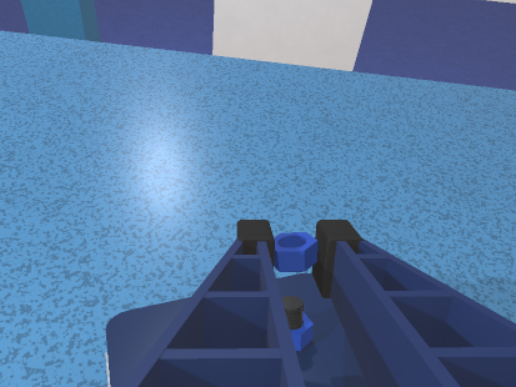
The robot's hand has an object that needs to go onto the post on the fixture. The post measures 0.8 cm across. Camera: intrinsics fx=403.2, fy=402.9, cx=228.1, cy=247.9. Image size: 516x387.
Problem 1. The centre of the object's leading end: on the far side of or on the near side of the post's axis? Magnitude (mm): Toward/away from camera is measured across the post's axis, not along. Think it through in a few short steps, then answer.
Leading end at (293, 261), post at (291, 302)
Gap along the axis ≈ 15.7 mm
Pushed straight on, it lands at (292, 304)
Its miss has a component of 2.8 px to the near side
Scale that way ≈ 1.81 px/mm
Offset = 2.8 / 1.81 = 1.5 mm
Answer: 1.5 mm to the near side
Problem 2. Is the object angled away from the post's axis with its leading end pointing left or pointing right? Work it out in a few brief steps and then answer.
Leading end at (293, 261)
10 mm back along its center line: (291, 231)
If it were straight, that would be at (294, 231)
The difference has a component of 3.7 px left
At about 3.51 px/mm, that's 3.7 / 3.51 = 1.1 mm
Its tail end leans asin(1.1 / 10) = 6° that way, so its leading end points right
Answer: Right
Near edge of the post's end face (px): (291, 309)
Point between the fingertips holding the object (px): (291, 248)
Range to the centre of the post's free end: 13.2 cm
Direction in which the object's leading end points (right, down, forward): [0.14, 0.89, 0.43]
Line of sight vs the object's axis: 62°
